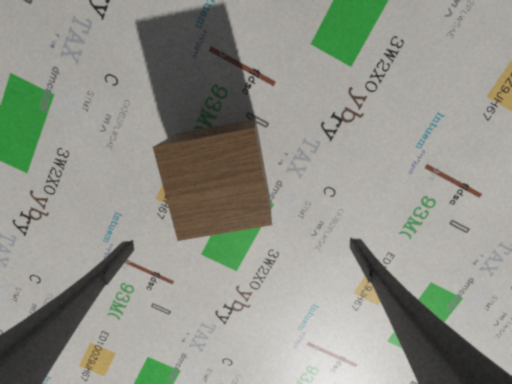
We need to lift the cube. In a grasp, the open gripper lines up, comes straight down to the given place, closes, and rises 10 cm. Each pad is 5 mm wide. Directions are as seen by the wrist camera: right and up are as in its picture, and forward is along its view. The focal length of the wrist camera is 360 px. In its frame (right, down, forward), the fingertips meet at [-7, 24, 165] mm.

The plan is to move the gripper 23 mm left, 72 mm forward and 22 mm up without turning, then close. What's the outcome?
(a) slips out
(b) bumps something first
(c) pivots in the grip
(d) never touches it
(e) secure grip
e

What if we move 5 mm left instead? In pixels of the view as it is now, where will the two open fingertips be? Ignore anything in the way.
[123, 245] and [339, 242]

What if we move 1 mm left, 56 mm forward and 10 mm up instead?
[163, 214] and [324, 212]

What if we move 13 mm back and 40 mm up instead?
[123, 156] and [357, 152]

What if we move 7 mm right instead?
[148, 245] and [364, 243]

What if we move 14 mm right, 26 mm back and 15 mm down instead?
[148, 292] and [404, 289]

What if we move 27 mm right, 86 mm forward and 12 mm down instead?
[214, 244] and [355, 242]
